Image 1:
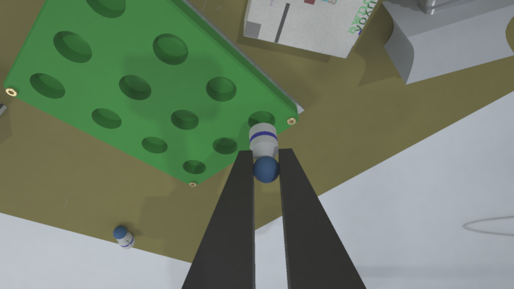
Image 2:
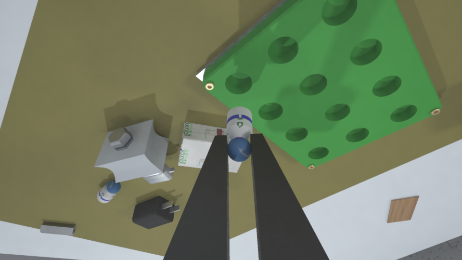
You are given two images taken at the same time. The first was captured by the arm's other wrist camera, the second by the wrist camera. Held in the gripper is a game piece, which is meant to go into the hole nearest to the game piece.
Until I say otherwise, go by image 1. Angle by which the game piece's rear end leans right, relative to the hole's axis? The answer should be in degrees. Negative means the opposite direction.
2
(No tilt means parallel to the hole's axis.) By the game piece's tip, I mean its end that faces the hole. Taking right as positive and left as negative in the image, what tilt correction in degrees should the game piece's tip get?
2°
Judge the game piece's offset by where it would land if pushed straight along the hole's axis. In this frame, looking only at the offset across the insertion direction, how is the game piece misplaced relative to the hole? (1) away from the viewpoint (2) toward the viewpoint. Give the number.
2
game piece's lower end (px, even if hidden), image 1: (262, 132)
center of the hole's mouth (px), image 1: (261, 121)
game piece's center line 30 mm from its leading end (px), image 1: (266, 173)
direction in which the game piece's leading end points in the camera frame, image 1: [-0.05, -0.74, 0.67]
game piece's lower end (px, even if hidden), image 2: (239, 115)
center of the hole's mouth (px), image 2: (238, 83)
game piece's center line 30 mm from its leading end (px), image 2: (239, 153)
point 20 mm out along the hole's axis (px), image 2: (239, 104)
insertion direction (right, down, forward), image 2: [-0.01, -0.75, 0.66]
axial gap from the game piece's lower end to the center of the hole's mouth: 19.3 mm
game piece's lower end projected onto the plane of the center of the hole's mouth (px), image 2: (238, 95)
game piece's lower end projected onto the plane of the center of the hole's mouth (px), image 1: (261, 109)
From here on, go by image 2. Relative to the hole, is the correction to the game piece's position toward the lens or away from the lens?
Toward the lens
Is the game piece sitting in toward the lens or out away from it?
out
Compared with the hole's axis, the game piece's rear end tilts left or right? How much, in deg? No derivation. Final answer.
left, 2 degrees
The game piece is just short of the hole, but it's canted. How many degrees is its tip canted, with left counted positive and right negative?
-2°
